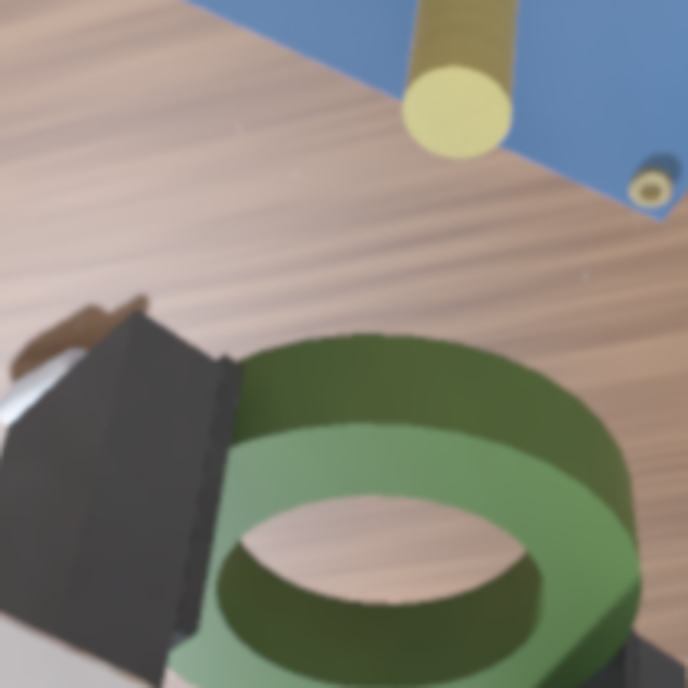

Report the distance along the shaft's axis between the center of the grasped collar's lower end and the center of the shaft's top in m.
0.0439 m
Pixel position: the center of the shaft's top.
(456, 113)
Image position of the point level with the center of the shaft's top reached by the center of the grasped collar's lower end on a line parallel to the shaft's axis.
(434, 106)
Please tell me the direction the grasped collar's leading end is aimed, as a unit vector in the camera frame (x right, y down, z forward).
[-0.02, -0.77, 0.63]
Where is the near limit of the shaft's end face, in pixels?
(462, 67)
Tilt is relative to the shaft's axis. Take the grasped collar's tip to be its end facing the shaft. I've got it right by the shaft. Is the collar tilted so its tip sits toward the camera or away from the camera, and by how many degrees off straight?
Tip away from the camera, 2°
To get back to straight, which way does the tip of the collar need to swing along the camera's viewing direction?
Toward the camera
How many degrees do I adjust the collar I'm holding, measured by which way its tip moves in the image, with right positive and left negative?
4°
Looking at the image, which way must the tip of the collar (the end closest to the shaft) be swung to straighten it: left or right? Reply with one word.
right
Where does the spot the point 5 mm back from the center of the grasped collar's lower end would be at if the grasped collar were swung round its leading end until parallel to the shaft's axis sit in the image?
(378, 572)
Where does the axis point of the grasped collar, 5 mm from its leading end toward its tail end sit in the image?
(383, 570)
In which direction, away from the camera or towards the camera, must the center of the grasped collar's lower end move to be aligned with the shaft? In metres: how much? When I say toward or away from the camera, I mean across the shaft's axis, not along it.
Away, 0.0004 m
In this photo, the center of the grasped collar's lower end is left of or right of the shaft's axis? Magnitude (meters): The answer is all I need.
Left, 0.0020 m
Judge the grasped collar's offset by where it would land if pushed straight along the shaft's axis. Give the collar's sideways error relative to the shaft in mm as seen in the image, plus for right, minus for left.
-2.0 mm
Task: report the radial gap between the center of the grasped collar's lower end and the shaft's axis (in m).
0.0020 m
